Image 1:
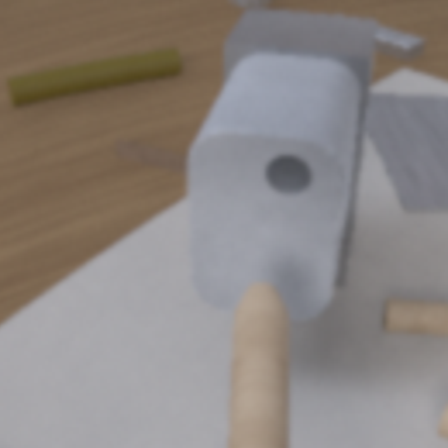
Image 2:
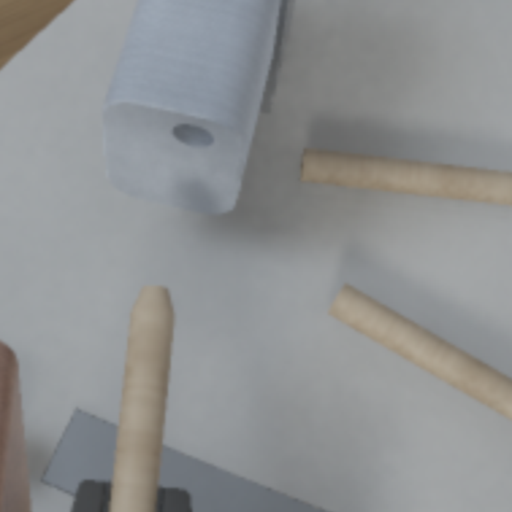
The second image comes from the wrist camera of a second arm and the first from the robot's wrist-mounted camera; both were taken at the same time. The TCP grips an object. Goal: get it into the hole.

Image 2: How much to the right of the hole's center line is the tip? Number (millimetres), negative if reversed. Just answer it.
1.2

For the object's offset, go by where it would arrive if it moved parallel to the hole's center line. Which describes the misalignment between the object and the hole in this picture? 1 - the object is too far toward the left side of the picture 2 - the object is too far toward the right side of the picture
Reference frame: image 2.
2
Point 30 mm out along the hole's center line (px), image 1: (268, 241)
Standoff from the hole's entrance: 41.5 mm
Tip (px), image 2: (155, 288)
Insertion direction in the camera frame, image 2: [0.25, -0.85, 0.47]
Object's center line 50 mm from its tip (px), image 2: (134, 489)
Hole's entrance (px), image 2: (193, 136)

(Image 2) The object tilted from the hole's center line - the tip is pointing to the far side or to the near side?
Near side

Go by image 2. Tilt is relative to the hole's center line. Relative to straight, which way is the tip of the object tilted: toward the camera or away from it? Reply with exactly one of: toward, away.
toward
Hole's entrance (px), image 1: (288, 175)
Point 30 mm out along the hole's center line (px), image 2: (164, 238)

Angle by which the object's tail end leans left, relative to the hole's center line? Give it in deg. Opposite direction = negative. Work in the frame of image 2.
-9.4
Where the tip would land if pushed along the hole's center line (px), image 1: (290, 194)
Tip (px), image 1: (261, 293)

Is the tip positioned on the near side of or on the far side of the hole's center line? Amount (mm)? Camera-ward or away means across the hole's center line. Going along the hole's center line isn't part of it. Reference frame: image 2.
Far side, 5.2 mm

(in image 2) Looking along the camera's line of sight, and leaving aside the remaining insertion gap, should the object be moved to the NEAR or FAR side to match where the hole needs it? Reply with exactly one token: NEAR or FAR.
NEAR
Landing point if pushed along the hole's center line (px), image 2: (194, 146)

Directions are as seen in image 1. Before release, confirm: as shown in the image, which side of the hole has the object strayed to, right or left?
Right
